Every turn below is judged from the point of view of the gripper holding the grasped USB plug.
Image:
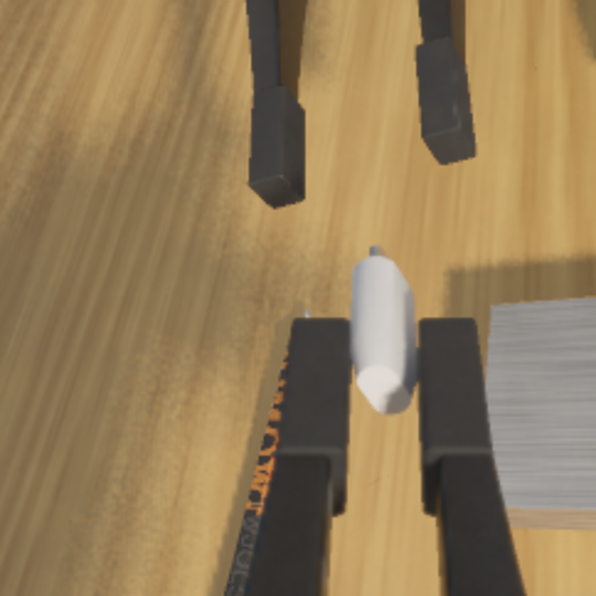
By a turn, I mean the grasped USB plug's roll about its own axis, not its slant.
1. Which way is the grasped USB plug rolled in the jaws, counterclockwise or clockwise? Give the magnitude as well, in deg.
counterclockwise, 28 degrees

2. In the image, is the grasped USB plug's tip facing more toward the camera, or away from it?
away

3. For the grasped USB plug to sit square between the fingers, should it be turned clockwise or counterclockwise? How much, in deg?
clockwise, 28 degrees
